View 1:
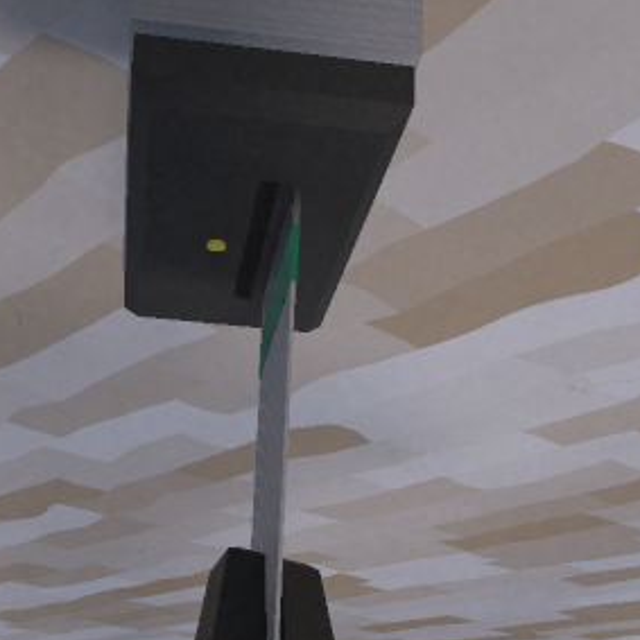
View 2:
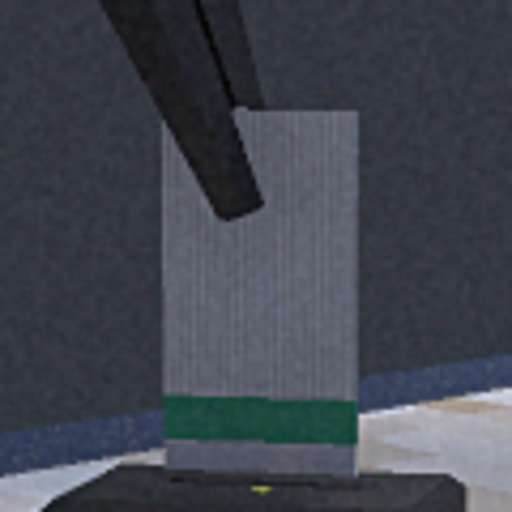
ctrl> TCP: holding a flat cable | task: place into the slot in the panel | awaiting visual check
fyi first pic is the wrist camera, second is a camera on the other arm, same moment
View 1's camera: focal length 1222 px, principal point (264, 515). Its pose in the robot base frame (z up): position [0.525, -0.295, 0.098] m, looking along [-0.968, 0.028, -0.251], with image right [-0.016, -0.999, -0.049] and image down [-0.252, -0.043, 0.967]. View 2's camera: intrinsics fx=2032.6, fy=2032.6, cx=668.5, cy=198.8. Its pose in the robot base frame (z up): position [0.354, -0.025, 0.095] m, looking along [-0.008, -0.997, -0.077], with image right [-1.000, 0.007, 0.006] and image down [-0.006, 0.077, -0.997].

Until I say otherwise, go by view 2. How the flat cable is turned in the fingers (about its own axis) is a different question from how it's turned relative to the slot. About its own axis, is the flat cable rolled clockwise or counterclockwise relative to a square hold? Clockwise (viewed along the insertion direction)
Counterclockwise
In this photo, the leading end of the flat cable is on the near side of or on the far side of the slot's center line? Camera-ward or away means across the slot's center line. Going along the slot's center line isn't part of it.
Far side
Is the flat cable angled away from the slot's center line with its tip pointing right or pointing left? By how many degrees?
0°
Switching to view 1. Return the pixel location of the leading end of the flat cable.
(280, 248)
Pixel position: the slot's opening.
(254, 247)
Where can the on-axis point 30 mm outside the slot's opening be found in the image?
(239, 515)
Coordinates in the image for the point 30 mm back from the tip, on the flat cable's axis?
(266, 520)
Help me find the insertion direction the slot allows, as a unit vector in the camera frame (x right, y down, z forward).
[0.05, -0.97, 0.25]
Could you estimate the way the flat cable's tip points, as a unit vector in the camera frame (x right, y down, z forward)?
[0.05, -0.97, 0.25]
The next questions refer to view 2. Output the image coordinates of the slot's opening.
(272, 483)
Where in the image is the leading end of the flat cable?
(261, 471)
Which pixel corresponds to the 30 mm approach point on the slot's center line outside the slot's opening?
(270, 257)
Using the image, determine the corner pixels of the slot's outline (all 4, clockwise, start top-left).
(169, 481), (174, 478), (376, 485), (372, 489)
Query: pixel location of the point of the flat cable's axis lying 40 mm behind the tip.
(258, 171)
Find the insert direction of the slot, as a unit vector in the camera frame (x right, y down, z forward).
[-0.01, 1.00, 0.08]
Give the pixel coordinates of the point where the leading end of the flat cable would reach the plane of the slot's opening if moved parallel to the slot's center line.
(261, 478)
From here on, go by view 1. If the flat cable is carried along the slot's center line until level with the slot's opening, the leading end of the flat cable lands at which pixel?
(280, 239)
